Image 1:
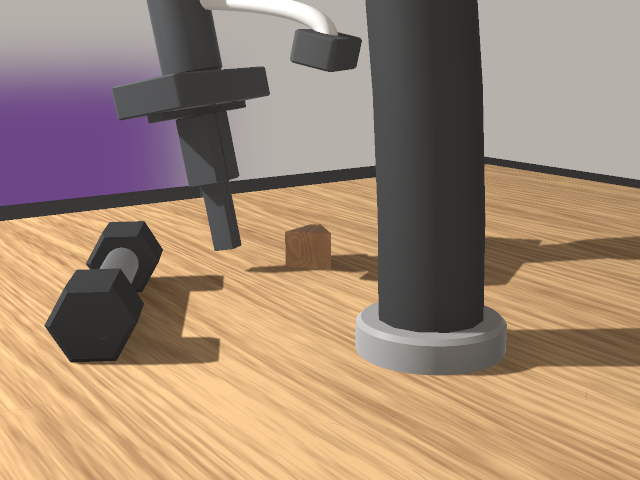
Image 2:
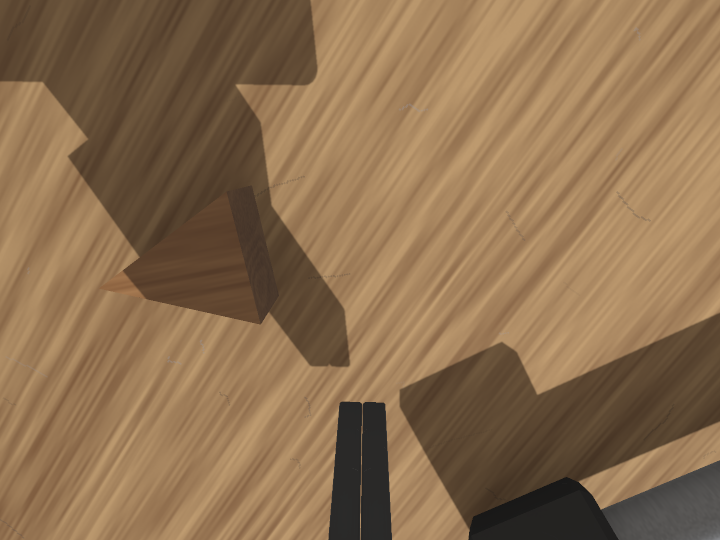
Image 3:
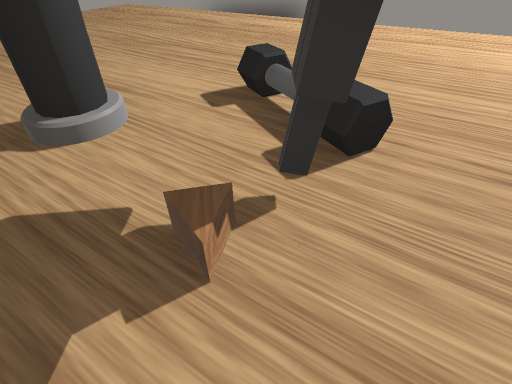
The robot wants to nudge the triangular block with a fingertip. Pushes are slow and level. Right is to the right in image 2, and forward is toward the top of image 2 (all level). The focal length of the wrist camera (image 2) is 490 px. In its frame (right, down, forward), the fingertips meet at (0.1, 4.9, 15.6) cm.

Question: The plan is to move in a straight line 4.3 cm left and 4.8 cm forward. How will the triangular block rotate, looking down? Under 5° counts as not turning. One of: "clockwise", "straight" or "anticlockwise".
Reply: anticlockwise
